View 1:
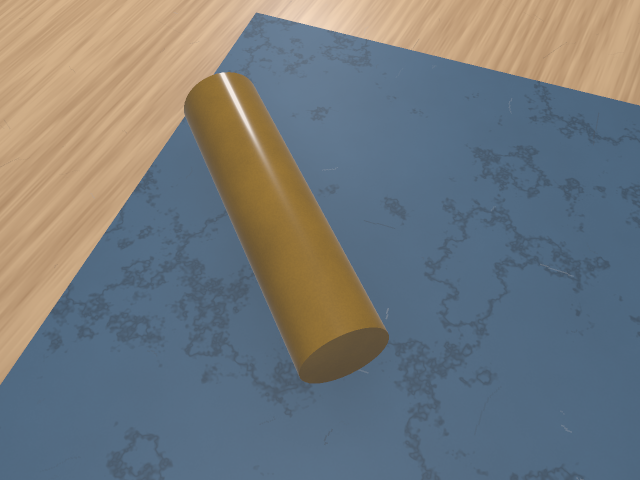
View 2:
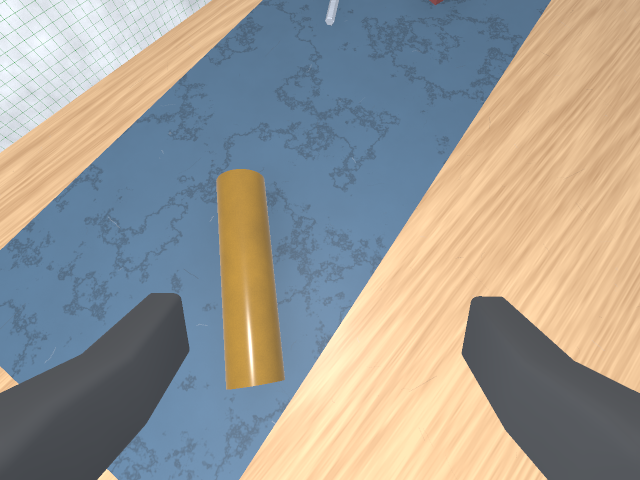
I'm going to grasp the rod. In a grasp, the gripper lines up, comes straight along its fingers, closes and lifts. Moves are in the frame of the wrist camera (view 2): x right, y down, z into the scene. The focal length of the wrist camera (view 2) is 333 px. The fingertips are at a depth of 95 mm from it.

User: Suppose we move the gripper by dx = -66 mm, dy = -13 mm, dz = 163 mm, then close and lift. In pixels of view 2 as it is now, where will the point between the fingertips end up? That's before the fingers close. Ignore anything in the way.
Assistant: [237, 254]

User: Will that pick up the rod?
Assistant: Yes

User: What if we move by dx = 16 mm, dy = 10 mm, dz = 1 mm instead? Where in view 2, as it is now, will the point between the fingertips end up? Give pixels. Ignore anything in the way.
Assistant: [381, 359]

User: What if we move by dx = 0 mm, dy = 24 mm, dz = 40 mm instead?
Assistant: [323, 359]

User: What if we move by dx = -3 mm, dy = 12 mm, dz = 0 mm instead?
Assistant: [314, 369]

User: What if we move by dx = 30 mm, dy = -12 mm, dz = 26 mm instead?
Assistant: [405, 274]

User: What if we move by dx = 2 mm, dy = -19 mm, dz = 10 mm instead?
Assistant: [331, 259]

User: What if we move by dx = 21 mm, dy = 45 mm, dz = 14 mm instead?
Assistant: [388, 451]

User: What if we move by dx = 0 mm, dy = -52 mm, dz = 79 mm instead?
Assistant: [322, 187]

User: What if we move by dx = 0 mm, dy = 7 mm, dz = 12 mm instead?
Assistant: [324, 340]
